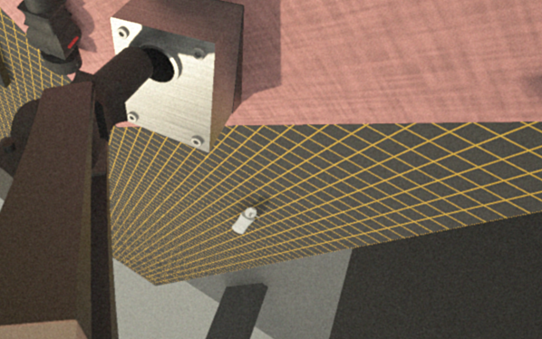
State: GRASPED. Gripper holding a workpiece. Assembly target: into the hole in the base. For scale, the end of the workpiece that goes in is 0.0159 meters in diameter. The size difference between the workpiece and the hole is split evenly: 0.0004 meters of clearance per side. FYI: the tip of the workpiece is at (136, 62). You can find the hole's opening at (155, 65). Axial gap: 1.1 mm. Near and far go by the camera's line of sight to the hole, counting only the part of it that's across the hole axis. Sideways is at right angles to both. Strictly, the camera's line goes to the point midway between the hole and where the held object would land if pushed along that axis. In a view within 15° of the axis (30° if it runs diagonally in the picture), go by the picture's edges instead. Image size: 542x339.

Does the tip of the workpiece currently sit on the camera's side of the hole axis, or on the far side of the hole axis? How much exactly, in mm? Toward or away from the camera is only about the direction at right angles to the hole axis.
Far side, 5 mm
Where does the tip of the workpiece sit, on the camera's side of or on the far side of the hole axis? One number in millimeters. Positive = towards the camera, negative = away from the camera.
-5
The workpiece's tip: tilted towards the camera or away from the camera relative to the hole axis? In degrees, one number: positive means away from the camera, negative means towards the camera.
1
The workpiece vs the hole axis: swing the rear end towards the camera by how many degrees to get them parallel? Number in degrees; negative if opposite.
-1
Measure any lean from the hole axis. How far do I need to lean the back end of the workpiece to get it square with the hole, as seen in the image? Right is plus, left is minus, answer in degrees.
4°
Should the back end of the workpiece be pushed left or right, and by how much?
Right, 4°
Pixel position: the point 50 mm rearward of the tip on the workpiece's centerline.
(52, 140)
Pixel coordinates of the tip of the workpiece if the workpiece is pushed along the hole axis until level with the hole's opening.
(138, 61)
